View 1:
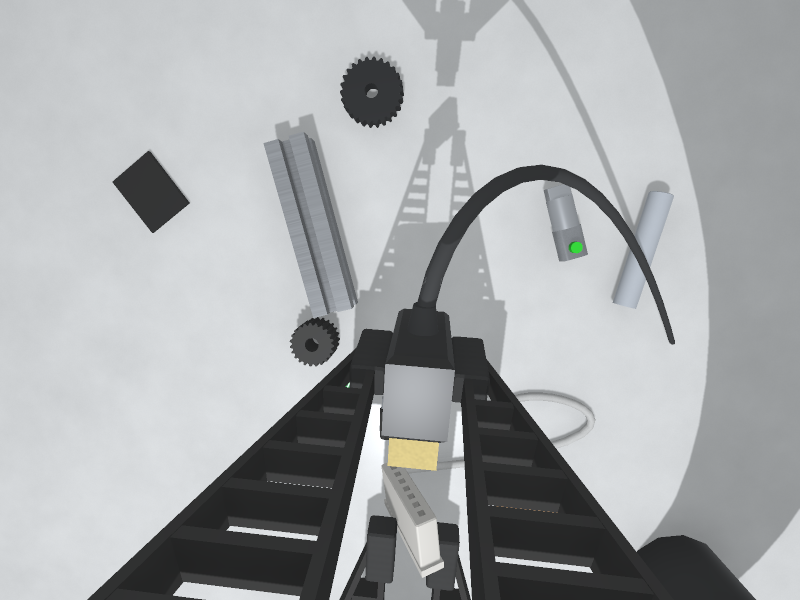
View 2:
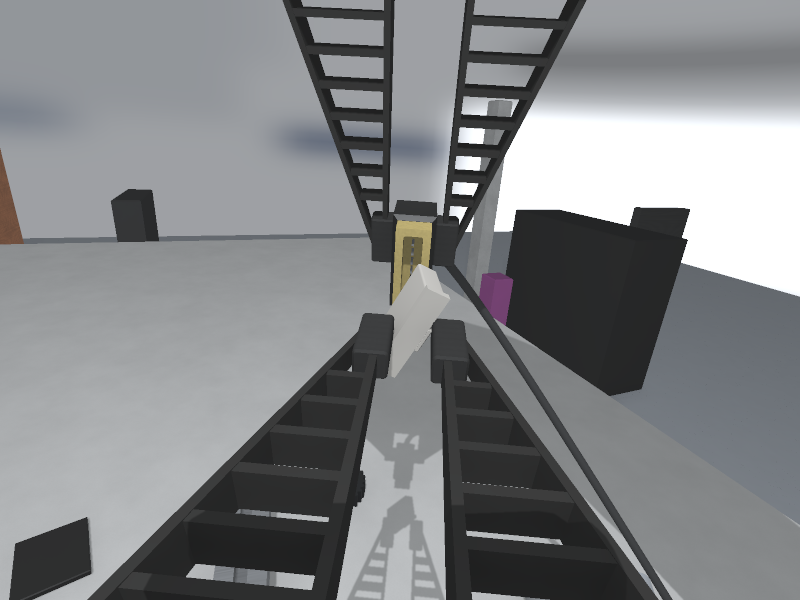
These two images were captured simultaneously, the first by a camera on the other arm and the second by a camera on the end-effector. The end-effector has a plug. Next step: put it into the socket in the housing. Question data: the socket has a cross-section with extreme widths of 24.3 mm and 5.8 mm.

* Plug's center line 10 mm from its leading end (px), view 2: [408, 324]
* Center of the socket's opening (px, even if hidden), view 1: [414, 428]
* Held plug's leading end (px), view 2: [404, 303]
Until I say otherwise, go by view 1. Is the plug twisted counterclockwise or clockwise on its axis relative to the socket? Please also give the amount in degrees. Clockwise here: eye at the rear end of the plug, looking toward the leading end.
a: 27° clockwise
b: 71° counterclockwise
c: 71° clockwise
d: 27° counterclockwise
a
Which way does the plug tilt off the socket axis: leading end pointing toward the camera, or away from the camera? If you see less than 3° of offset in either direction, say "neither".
neither
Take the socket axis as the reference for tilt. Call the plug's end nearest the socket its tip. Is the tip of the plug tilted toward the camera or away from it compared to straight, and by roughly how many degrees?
Toward the camera, 2°
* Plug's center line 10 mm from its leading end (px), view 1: [410, 518]
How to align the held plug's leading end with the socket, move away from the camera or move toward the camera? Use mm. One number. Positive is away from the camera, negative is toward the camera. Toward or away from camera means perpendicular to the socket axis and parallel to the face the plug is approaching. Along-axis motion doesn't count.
-0.1
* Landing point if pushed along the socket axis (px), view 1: [411, 428]
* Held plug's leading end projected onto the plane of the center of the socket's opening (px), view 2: [407, 274]
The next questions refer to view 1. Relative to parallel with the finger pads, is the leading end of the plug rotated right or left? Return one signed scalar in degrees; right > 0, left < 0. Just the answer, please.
-9
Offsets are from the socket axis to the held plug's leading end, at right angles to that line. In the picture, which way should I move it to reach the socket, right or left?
right
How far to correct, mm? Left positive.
-0.9 mm
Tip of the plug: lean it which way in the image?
Right
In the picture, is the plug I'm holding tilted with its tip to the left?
Yes
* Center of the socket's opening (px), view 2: [410, 274]
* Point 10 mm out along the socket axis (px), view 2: [409, 289]
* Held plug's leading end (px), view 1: [406, 488]
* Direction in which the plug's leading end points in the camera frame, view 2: [-0.09, -0.51, 0.86]
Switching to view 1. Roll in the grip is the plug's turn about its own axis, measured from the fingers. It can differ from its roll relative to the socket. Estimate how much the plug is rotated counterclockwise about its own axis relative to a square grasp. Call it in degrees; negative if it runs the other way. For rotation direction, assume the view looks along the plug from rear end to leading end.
-27
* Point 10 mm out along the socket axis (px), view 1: [412, 462]
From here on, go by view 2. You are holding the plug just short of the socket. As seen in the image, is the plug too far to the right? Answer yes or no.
No
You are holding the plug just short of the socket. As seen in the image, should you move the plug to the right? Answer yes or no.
Yes
